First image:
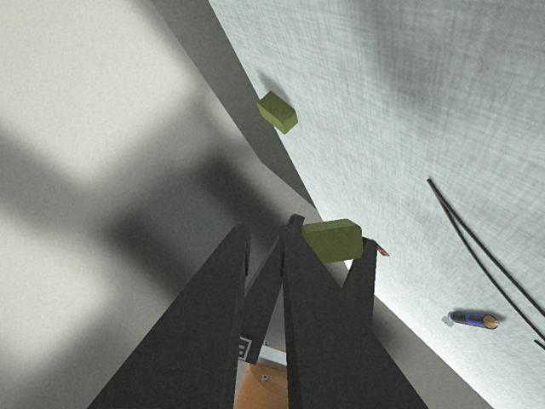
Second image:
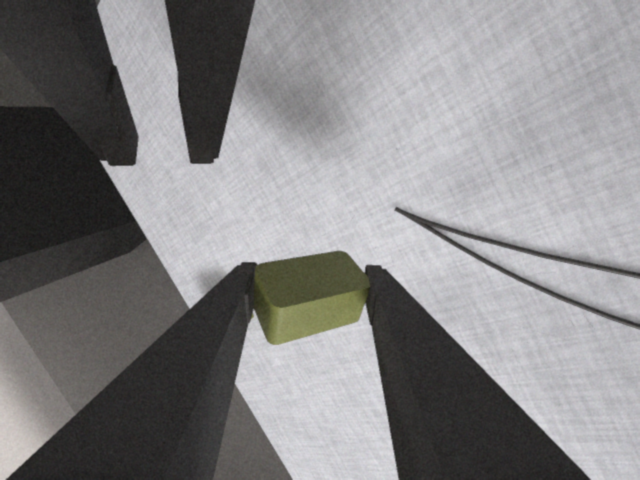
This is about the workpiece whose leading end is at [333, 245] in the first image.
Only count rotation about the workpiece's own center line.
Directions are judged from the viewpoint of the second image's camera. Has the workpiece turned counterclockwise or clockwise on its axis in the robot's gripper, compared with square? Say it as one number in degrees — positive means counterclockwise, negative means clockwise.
26
